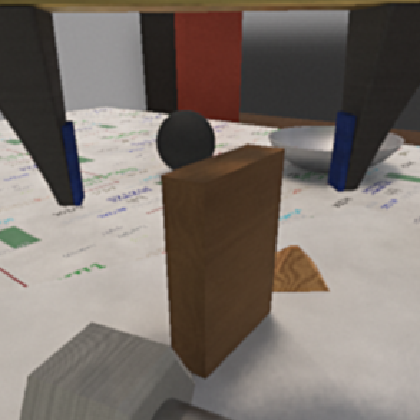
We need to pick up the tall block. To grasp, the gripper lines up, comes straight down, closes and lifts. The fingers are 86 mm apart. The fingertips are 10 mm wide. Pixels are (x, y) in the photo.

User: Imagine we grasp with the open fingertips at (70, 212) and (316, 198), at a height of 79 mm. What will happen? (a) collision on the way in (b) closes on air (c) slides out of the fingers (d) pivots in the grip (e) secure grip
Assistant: c
